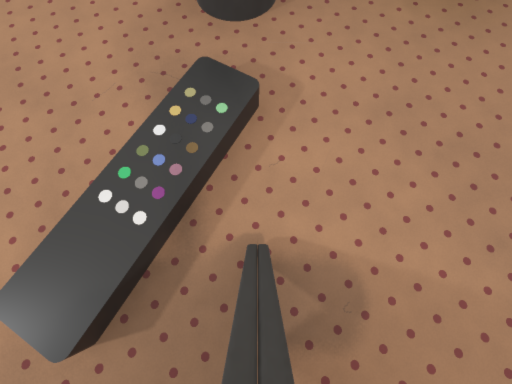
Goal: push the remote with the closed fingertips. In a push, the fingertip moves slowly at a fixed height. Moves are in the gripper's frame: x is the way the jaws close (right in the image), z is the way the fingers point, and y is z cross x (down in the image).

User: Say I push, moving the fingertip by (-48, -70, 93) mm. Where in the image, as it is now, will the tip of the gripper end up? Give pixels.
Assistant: (192, 83)

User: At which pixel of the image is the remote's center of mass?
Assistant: (153, 182)

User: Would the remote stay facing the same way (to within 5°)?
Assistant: No
